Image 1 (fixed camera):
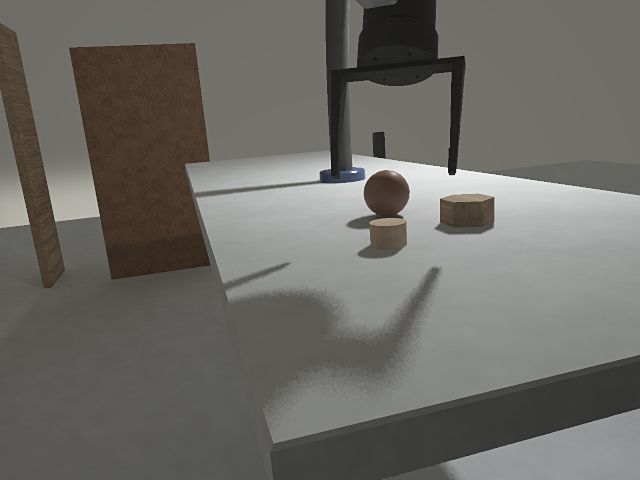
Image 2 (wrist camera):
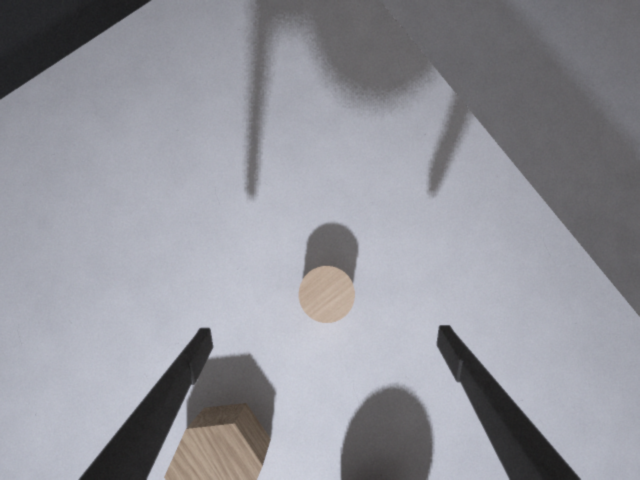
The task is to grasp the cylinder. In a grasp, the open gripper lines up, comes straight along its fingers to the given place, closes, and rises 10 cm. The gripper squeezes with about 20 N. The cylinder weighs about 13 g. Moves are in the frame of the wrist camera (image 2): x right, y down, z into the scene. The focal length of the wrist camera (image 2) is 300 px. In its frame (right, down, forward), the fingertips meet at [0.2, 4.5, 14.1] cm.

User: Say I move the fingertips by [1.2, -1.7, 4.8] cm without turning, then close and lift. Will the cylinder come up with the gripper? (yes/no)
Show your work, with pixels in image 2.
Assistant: Open fingertips: [258, 286] and [426, 284]
Their height above the table: 1.7 cm
Way in: clear.
The fingers overlap it by 0.8 cm from their tips.
Width at the pads: 3.4 cm
Once gripped, the pads press on it head-on.
Weight: about 13 g
Center of mass: [326, 292]
The pads can hold that.
Answer: yes

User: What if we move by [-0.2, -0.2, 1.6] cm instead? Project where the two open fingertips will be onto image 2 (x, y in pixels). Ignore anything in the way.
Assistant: [220, 323] and [421, 321]

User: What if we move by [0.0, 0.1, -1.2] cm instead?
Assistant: [202, 349] and [447, 346]
